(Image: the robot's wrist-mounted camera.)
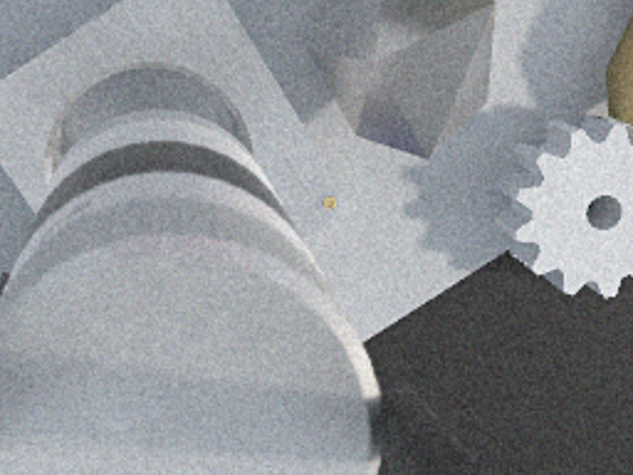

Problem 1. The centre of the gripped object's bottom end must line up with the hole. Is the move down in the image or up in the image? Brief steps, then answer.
Leading end at (157, 222), hole at (149, 166)
Gap along the axis ≈ 79.4 mm
Pushed straight in, it lands at (153, 158)
Its miss has a component of 7.8 px up in the image
Scale that way ≈ 3.29 px/mm
Offset = 7.8 / 3.29 = 2.4 mm
Answer: down
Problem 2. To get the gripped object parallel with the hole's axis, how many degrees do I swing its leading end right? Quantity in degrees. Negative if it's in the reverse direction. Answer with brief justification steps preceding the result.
Leading end at (157, 222)
50 mm back along its center line: (162, 291)
If it were straight, that would be at (162, 290)
The difference has a component of 0.3 px right
At about 5.62 px/mm, that's 0.3 / 5.62 = 0.1 mm
Its back end leans asin(0.1 / 50) = 0° that way
Answer: 0
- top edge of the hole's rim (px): (149, 68)
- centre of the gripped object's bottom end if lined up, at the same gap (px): (151, 233)
